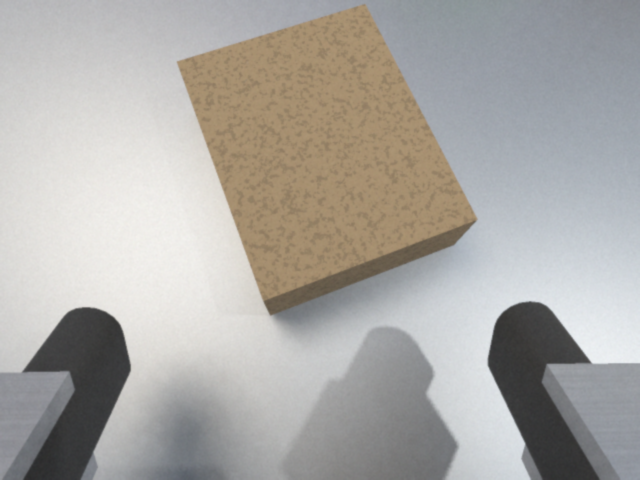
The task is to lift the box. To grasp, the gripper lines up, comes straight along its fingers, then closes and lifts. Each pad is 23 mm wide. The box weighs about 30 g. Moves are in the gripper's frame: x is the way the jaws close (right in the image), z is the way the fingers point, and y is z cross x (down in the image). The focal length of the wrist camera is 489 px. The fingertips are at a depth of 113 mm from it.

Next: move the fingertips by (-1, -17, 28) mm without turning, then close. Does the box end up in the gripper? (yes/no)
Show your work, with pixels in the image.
Open fingertips: (150, 225) and (461, 223)
Their height above the table: 27 mm
Way in: clear.
The fingers overlap it by 6 mm from their tips.
They meet a corner or a slope.
That's too steep for friction to hold.
Answer: no
